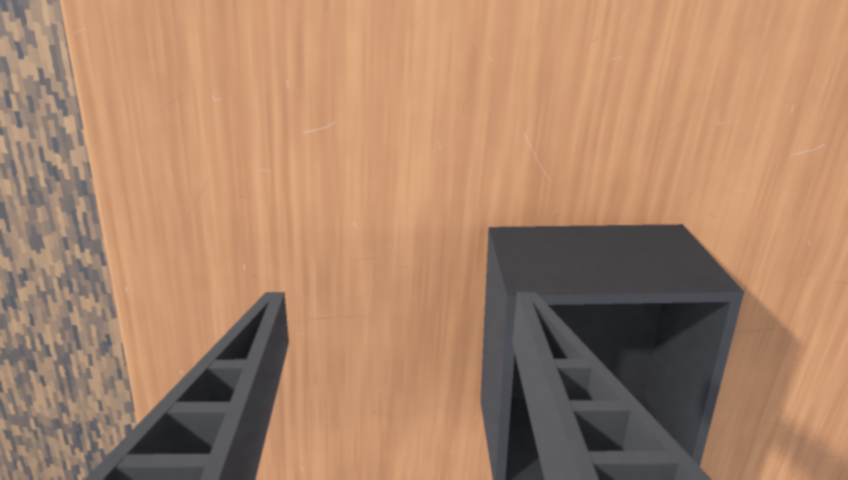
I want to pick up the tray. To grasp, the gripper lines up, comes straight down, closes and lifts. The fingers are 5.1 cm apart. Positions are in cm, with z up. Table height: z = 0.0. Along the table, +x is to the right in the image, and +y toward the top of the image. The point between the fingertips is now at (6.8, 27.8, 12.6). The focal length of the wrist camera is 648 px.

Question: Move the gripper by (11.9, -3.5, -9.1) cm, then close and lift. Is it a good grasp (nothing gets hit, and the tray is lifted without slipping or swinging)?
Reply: No

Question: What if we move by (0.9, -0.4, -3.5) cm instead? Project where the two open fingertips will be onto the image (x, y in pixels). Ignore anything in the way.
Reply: (342, 257) and (527, 257)

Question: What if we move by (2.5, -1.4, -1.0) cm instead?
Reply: (401, 340) and (605, 340)
